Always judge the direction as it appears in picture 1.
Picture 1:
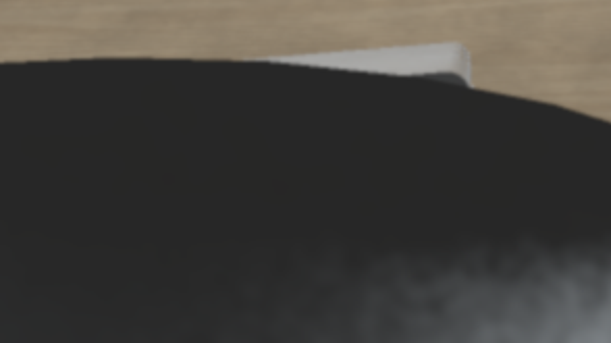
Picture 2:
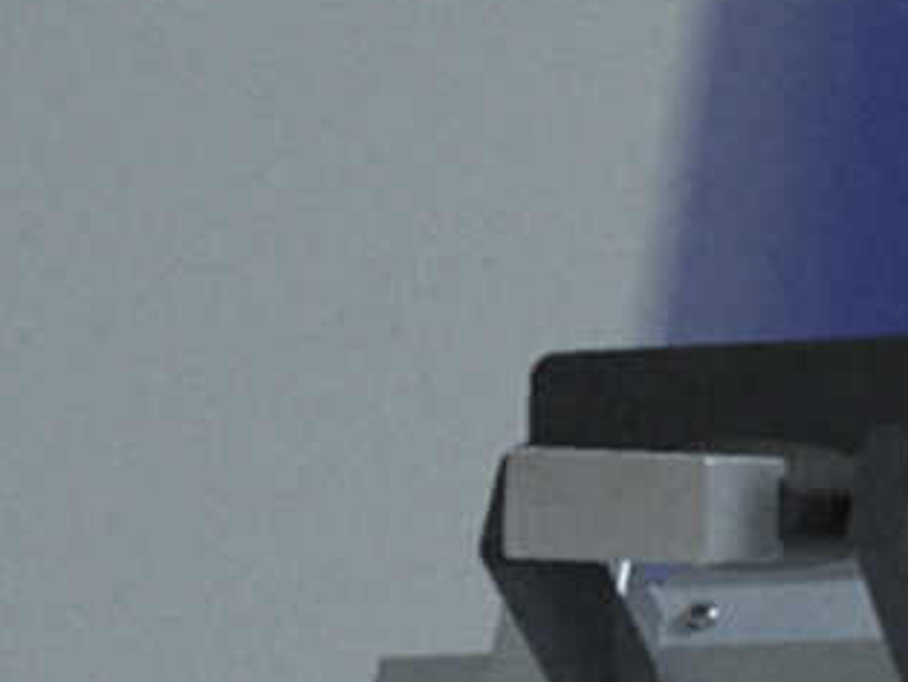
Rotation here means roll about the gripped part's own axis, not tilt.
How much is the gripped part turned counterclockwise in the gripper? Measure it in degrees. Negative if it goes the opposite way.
5
